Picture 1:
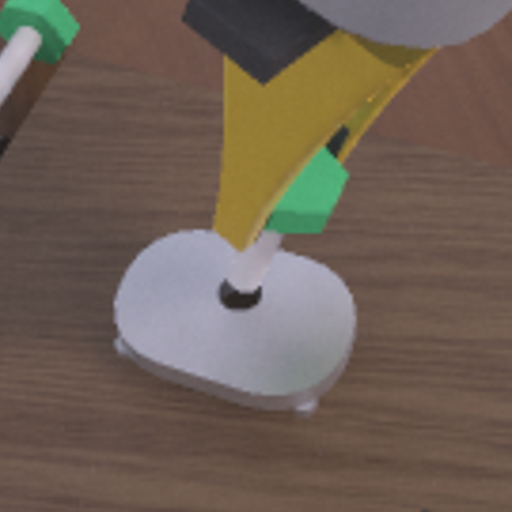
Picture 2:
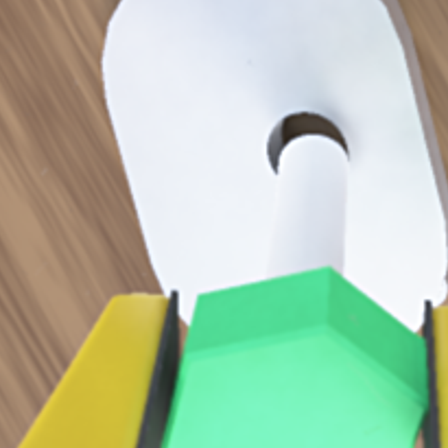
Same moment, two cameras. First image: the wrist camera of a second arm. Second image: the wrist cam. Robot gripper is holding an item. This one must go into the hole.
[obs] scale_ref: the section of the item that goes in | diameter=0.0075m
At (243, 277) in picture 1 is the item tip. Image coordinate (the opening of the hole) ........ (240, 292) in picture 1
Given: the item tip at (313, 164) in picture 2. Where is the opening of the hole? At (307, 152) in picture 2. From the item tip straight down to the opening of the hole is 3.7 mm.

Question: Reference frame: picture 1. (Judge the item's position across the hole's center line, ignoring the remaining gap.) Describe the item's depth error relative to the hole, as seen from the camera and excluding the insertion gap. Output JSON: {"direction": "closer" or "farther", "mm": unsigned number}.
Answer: {"direction": "farther", "mm": 1.3}
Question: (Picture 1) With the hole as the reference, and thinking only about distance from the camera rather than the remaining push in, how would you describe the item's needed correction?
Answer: Closer to the camera
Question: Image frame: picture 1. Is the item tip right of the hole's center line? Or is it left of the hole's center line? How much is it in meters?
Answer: Right, 0.0010 m
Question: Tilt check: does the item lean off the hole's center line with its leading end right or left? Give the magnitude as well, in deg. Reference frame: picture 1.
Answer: Left, 17.9°
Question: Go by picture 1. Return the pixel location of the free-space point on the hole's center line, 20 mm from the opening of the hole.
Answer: (235, 238)
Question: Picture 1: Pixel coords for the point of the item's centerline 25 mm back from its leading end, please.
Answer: (276, 209)
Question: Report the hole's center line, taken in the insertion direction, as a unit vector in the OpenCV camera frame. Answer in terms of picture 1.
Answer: [0.05, 0.67, 0.74]
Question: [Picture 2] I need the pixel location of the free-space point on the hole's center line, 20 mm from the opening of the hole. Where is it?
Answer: (256, 222)
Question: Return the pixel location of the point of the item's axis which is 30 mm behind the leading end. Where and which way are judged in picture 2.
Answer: (298, 362)
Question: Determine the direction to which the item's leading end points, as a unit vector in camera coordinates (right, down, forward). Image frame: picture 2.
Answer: [0.01, -0.42, 0.91]
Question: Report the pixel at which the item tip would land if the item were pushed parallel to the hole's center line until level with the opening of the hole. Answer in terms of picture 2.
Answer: (321, 152)
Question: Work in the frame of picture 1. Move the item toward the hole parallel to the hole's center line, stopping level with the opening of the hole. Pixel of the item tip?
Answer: (244, 287)
